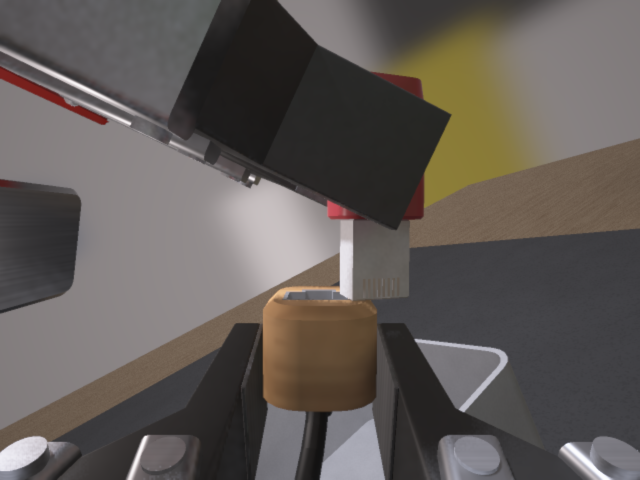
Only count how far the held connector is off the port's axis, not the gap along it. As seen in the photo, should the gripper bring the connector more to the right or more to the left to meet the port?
It should bring it more to the left.
